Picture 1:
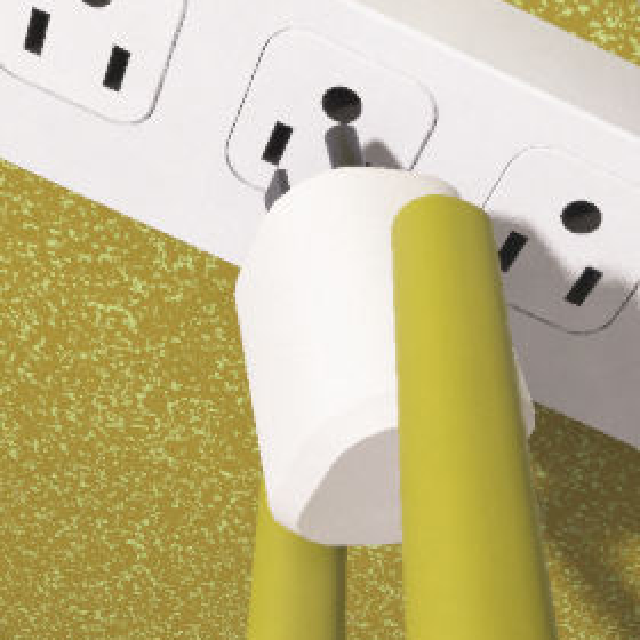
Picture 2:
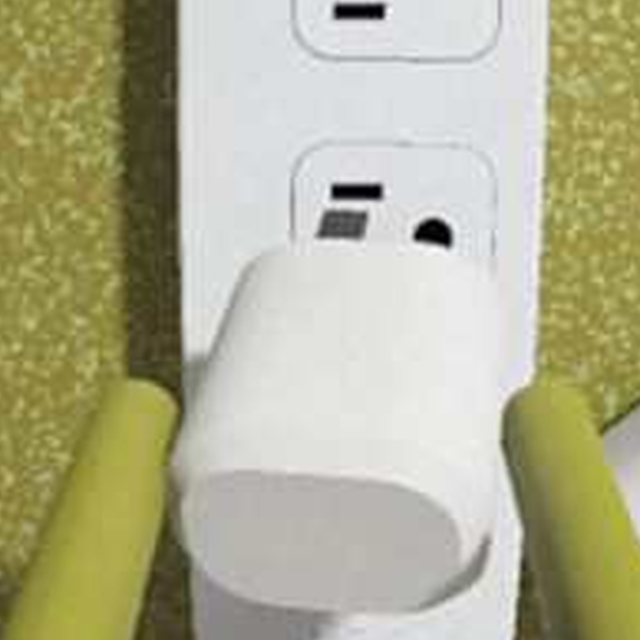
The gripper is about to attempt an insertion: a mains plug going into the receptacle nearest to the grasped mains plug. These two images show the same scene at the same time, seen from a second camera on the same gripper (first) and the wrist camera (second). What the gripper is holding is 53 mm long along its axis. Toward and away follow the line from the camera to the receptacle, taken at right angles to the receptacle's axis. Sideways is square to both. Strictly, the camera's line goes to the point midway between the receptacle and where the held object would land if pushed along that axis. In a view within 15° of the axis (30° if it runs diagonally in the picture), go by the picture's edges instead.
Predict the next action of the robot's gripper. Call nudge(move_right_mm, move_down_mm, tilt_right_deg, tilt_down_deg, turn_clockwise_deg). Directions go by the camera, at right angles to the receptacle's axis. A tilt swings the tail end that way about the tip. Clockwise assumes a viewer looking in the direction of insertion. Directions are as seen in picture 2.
nudge(0.7, -1.4, 6, -27, 1)
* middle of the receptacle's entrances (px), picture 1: (327, 135)
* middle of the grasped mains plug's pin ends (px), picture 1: (326, 162)
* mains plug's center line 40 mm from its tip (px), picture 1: (383, 396)
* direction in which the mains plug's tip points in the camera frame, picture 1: [-0.20, -0.78, 0.60]
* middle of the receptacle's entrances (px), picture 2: (392, 236)
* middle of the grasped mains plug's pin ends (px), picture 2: (386, 251)
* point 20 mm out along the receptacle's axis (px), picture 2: (388, 256)
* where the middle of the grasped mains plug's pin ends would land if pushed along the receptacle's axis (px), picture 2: (387, 246)
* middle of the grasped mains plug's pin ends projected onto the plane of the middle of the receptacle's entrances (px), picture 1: (334, 143)
